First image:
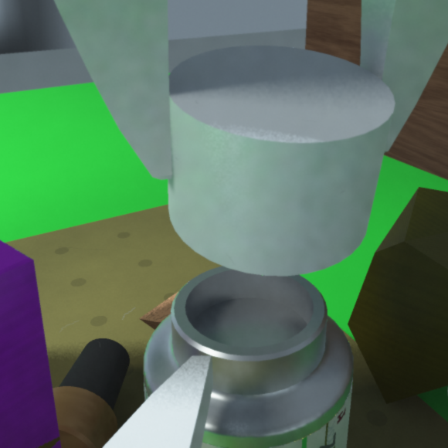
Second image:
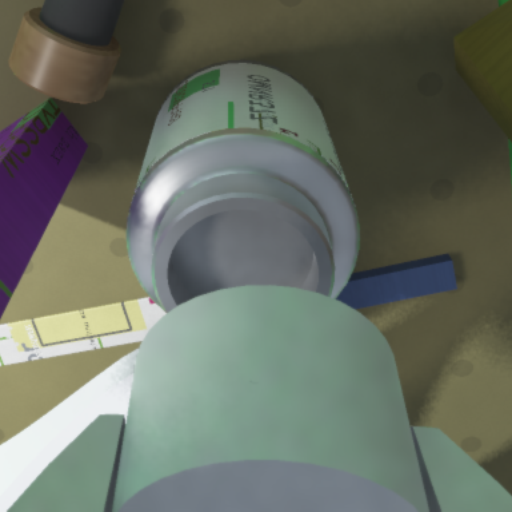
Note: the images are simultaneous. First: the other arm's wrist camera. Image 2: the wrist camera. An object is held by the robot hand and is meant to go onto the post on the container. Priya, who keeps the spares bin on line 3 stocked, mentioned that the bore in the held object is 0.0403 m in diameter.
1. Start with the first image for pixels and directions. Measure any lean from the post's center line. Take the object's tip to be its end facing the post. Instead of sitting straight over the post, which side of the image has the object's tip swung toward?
Left
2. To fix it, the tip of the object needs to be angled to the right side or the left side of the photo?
It needs to be angled to the right side.
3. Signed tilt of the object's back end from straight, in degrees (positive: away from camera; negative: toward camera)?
-11°
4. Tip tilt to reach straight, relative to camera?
11° toward the camera.
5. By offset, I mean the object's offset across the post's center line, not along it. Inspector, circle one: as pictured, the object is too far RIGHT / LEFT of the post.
Right
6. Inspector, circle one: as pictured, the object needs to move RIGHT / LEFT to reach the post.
Left
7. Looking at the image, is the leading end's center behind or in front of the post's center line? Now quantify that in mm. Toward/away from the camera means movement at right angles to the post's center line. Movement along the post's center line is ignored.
In front, 2 mm
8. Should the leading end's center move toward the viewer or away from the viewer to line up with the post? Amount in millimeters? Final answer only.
Away, 2 mm
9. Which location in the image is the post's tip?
(249, 303)
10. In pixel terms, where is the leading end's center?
(268, 206)
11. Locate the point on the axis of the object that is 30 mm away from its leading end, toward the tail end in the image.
(281, 86)
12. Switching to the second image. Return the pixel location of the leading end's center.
(263, 377)
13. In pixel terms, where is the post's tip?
(242, 277)
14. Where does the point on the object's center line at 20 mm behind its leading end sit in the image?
(266, 487)
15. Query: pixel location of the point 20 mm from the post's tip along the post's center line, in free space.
(243, 336)
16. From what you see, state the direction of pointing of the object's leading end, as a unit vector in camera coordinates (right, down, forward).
[0.07, -0.55, 0.83]
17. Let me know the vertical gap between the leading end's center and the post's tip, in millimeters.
28 mm
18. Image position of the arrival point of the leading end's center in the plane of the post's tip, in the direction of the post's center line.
(258, 288)
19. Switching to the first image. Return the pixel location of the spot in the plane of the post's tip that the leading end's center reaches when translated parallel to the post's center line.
(266, 307)
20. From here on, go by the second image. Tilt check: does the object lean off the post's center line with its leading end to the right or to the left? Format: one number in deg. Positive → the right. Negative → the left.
1
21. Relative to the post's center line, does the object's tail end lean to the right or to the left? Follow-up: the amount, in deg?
Left, 1 degree
